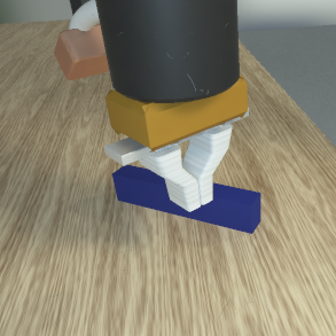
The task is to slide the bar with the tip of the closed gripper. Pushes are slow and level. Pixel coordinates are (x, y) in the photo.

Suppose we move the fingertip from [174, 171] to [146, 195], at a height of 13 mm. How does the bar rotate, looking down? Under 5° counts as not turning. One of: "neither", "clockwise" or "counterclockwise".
counterclockwise
